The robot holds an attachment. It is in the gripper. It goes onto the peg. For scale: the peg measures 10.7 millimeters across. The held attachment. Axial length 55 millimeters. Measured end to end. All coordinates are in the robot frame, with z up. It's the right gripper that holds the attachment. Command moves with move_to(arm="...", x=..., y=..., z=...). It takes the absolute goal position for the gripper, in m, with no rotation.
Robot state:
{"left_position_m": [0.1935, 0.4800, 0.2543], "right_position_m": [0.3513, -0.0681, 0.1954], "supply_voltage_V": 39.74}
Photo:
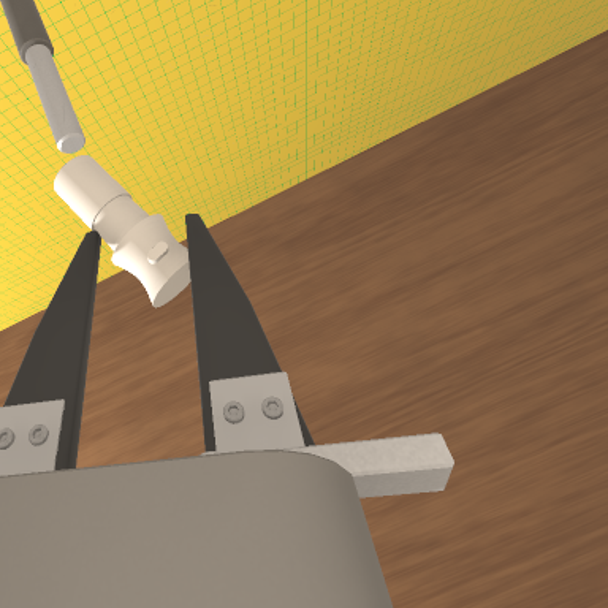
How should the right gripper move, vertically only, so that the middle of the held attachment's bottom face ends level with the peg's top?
move_to(arm="right", x=0.3513, y=-0.0681, z=0.1838)
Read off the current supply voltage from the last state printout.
39.74 V
